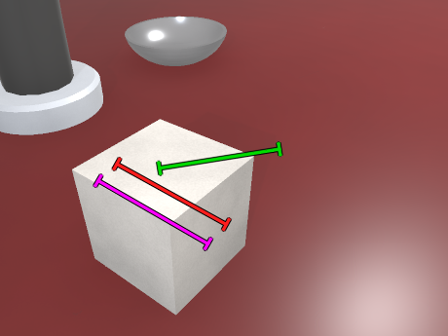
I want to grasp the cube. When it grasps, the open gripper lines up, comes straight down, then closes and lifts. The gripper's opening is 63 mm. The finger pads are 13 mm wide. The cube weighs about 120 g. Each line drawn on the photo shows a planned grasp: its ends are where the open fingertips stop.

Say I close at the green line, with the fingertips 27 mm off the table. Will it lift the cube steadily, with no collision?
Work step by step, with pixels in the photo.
Open fingertips: (159, 168) and (279, 149)
Way in: a finger hits the cube at (154, 131).
Answer: No
